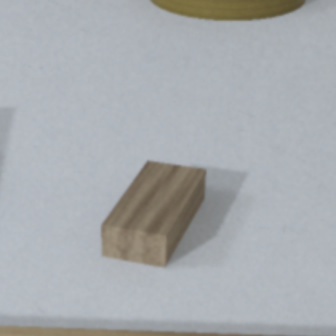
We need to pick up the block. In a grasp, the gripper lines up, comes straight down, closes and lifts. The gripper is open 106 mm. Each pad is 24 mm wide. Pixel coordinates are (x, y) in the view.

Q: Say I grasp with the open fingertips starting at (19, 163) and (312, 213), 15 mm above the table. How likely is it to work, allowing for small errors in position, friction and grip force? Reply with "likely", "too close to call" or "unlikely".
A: unlikely
